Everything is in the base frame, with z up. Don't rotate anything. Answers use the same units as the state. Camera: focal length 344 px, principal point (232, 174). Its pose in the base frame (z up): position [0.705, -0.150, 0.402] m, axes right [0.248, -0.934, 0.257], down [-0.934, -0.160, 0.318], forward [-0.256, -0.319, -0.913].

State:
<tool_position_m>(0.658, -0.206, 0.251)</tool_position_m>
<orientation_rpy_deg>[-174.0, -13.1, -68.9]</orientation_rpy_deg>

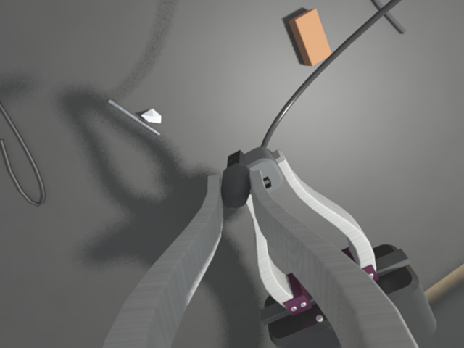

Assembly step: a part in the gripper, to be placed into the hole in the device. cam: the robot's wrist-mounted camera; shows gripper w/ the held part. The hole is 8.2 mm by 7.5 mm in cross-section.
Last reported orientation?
[-174.0, -13.1, -68.9]
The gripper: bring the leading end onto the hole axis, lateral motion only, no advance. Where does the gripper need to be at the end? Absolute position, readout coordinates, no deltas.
(0.640, -0.228, 0.252)
